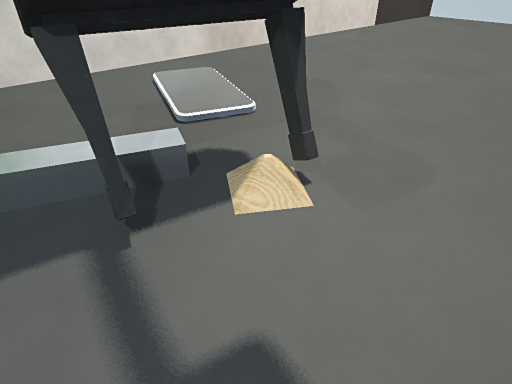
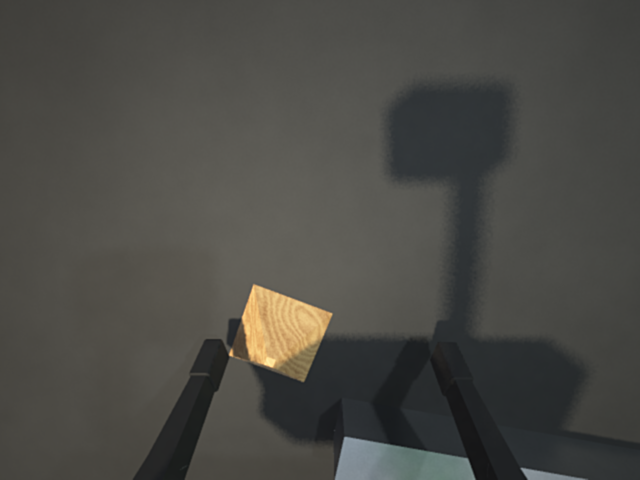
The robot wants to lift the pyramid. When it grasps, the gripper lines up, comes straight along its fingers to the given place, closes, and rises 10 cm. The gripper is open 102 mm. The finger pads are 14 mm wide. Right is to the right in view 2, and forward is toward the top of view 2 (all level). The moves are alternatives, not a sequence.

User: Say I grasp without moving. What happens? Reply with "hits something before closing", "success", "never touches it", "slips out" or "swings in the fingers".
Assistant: slips out

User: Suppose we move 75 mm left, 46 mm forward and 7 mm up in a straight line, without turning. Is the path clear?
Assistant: Yes
